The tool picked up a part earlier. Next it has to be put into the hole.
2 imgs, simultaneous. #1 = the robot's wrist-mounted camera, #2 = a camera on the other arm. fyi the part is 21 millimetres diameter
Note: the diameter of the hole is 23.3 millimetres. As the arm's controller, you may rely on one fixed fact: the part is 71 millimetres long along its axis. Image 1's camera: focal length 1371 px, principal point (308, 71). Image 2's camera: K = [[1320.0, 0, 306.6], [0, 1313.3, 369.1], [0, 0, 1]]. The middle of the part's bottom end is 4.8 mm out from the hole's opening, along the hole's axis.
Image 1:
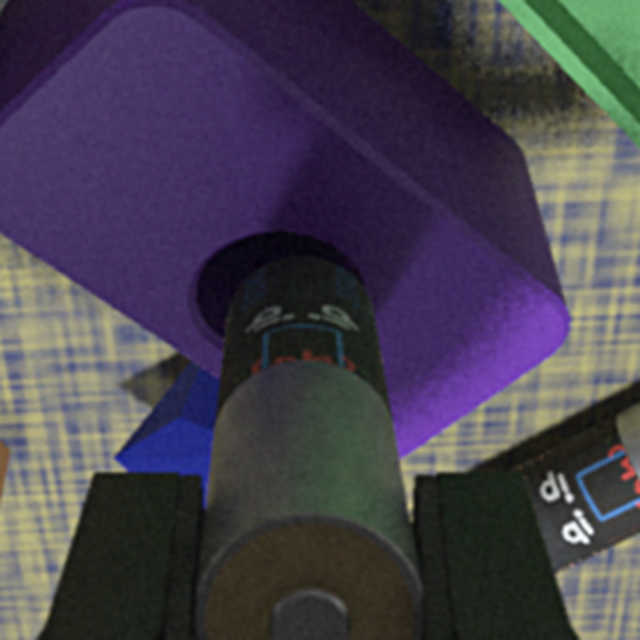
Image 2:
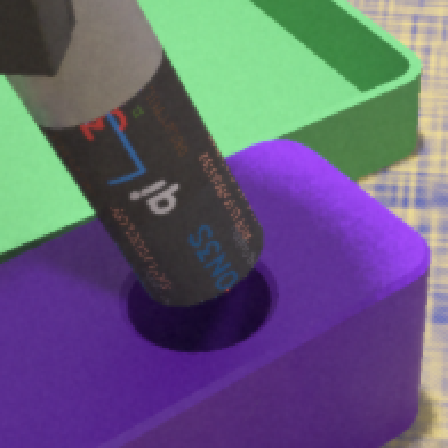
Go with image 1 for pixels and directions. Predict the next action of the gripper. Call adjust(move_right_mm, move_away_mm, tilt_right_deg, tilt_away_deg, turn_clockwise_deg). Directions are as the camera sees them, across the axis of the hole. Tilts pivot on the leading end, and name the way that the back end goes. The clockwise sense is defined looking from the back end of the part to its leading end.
adjust(-3.3, -0.8, 1, 22, 0)
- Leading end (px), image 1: (301, 326)
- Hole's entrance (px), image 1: (277, 299)
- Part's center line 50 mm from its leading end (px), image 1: (306, 508)
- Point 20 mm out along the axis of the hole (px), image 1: (279, 404)
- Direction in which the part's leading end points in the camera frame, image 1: [-0.02, -0.20, 0.98]
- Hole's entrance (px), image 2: (198, 295)
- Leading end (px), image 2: (204, 260)
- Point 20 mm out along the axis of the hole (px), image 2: (189, 199)
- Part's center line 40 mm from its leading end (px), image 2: (82, 57)
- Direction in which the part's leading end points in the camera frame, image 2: [0.37, 0.65, 0.66]
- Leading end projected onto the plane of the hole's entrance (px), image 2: (206, 282)
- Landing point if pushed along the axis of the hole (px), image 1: (300, 303)
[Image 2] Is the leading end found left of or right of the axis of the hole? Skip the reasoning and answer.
Right
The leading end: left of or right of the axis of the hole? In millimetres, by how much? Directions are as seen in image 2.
Right, 2 mm
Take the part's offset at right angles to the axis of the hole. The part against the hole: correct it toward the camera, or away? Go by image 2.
toward the camera
